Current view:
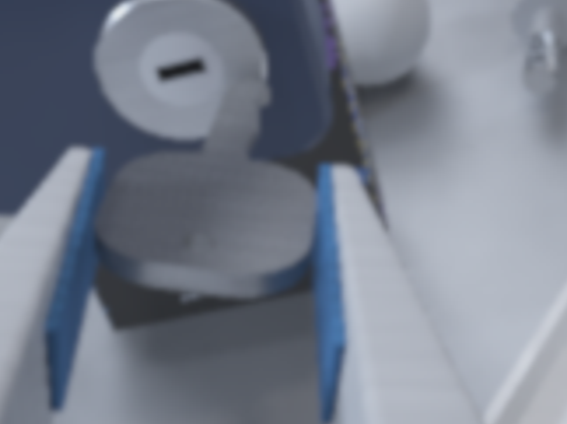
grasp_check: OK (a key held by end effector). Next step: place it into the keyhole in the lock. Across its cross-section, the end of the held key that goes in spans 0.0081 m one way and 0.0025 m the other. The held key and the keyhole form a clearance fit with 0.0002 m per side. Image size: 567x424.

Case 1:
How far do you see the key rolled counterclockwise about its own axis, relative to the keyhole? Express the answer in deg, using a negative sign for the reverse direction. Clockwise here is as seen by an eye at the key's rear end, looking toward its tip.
-20
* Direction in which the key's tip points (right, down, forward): [0.09, -0.48, 0.87]

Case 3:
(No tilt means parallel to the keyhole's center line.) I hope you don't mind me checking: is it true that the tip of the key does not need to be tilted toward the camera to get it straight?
No

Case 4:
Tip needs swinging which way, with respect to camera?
Toward the camera.
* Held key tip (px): [253, 86]
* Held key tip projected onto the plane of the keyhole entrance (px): [253, 81]
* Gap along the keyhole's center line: 1.5 mm
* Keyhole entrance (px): [181, 69]
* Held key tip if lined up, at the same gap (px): [180, 74]

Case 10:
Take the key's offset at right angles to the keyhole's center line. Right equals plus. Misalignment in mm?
12.5 mm

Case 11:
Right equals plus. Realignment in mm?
-12.5 mm
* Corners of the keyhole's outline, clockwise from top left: [154, 68], [202, 56], [207, 71], [160, 82]

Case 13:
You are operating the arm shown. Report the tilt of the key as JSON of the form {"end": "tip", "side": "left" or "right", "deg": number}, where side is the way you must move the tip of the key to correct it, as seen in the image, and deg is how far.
{"end": "tip", "side": "left", "deg": 7}

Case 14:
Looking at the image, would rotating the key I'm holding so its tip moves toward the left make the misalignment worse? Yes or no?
No
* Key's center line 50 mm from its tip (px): [199, 249]
